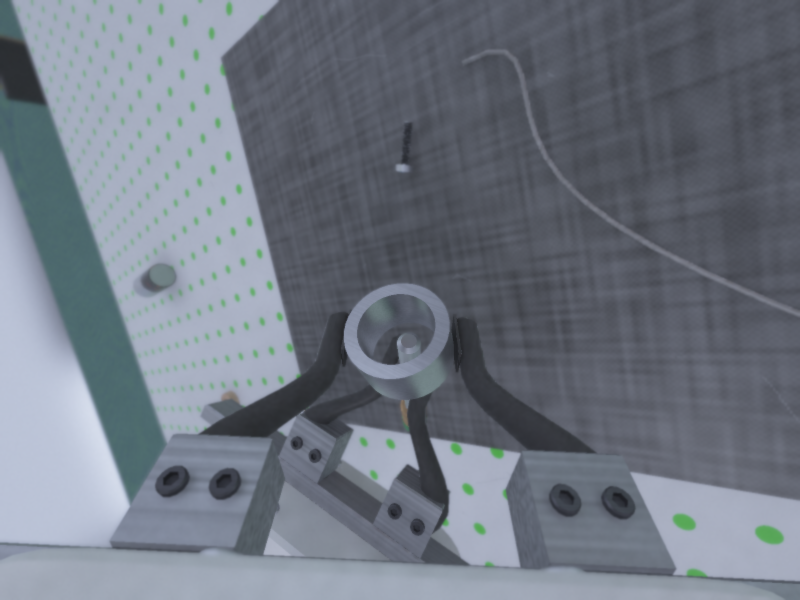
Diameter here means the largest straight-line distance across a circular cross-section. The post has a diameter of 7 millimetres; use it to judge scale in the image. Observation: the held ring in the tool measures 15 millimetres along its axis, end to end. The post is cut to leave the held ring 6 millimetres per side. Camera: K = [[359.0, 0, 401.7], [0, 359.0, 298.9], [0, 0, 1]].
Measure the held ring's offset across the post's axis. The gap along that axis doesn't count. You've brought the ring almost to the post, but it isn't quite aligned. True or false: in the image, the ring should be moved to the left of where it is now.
False
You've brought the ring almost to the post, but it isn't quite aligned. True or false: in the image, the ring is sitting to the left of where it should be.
True
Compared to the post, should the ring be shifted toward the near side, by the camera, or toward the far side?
Toward the far side, 5.9 mm.
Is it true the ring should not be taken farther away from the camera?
No
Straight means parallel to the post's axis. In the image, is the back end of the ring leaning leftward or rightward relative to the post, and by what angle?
Leftward, 8.7°
